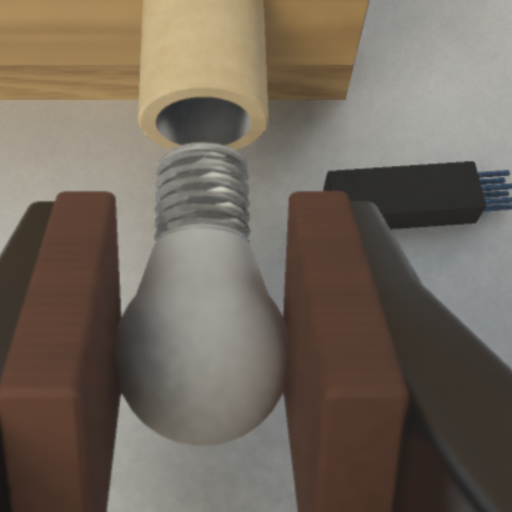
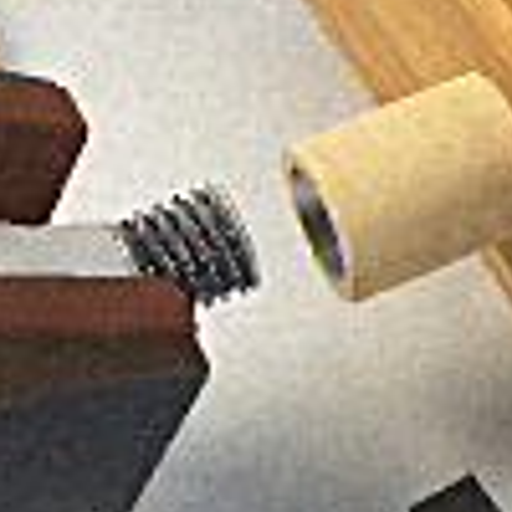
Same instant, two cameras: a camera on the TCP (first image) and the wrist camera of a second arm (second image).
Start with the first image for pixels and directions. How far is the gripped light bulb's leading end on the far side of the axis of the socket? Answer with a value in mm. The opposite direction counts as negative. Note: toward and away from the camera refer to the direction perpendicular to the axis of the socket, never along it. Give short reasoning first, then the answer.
The first image: leading end at (202, 164), socket at (203, 123)
The second image: leading end at (238, 234), socket at (317, 226)
Let g be the gap along the axis, d the offset away from the first image's camera, and s the offset to the right in the first image
s ≈ -0.1 mm
In the first image it looks 5.3 mm out along the axis: 0.84 g + 0.54 d = 5.3
In the second image it looks -2.3 mm across the axis (down is positive): 0.61 d + 0.79 s = -2.3
Solving: g = 8.7 mm, d = -3.6 mm
Final answer: -3.6
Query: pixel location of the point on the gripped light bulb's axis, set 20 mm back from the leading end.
(202, 312)
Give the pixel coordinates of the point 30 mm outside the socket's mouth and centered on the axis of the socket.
(203, 335)
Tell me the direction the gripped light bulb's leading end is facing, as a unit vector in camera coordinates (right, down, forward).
[0.00, -0.87, 0.50]
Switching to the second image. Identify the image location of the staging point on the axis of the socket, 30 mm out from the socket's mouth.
(43, 338)
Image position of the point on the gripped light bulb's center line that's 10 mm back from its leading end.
(145, 271)
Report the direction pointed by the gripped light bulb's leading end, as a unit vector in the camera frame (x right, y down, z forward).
[0.88, -0.41, 0.26]
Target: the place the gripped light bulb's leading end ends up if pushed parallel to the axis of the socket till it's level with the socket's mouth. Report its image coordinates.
(314, 203)
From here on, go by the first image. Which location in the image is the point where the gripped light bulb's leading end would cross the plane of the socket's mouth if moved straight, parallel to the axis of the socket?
(202, 109)
